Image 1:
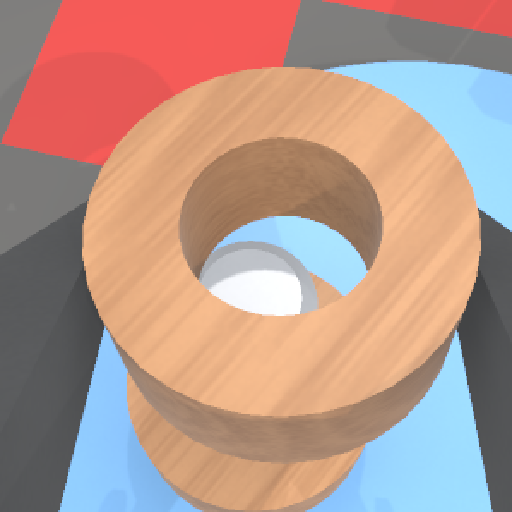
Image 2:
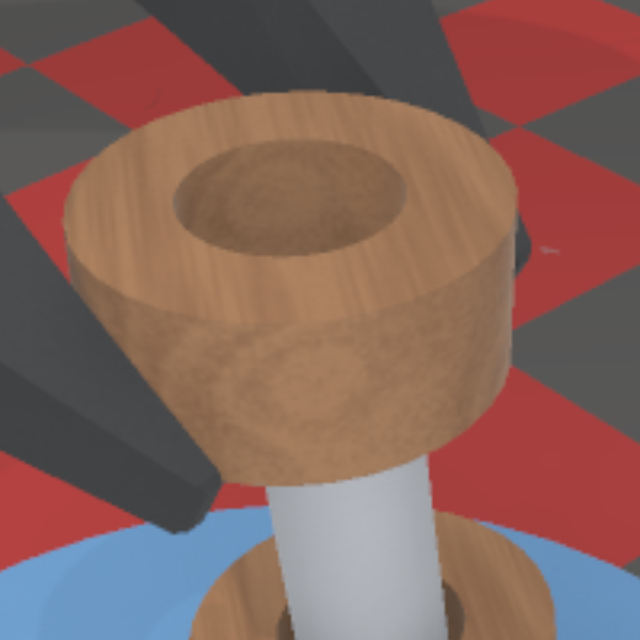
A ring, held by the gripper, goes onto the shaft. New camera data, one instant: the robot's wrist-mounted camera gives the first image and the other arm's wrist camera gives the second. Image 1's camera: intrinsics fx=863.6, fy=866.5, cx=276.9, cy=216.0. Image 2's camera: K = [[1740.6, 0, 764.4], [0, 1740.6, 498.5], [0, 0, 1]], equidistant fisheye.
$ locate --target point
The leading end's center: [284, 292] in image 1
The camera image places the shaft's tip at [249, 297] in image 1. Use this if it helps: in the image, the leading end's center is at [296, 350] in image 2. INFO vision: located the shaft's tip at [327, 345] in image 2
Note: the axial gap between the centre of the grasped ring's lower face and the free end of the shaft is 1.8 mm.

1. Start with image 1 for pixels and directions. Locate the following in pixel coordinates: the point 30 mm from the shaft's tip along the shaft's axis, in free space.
[243, 179]
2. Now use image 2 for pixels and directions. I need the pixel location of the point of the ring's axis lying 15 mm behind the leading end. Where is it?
[290, 212]
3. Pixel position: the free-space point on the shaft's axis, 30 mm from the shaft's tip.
[291, 60]
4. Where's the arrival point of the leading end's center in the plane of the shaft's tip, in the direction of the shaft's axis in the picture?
[299, 366]
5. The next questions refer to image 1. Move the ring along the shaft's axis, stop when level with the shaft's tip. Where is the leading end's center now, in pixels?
[283, 297]
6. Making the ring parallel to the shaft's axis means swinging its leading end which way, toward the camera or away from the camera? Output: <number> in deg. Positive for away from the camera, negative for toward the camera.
+5
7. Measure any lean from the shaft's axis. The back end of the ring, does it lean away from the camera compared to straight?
Yes
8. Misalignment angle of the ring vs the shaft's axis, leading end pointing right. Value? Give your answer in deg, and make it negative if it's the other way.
+2
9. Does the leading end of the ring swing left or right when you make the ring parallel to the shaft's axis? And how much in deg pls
Left, 2°
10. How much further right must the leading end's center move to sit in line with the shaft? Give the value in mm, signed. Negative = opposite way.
-4.1
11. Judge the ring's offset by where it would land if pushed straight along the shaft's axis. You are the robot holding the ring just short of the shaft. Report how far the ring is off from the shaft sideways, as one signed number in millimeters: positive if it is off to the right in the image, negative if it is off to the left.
+4.1 mm
